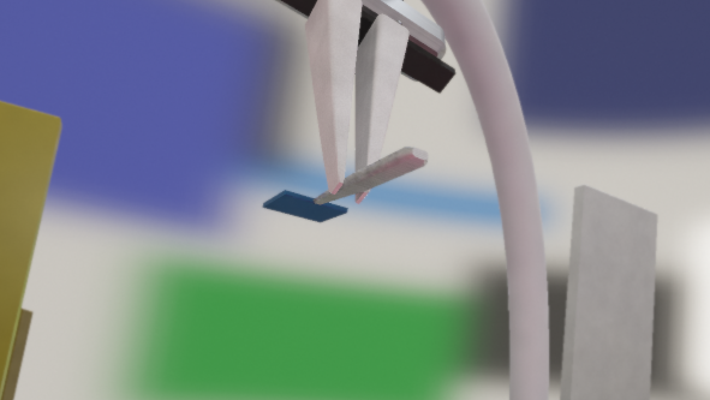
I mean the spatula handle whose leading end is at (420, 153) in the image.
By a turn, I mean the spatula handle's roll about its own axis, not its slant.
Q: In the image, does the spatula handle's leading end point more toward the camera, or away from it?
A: toward
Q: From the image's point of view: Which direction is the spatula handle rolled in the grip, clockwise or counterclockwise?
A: counterclockwise
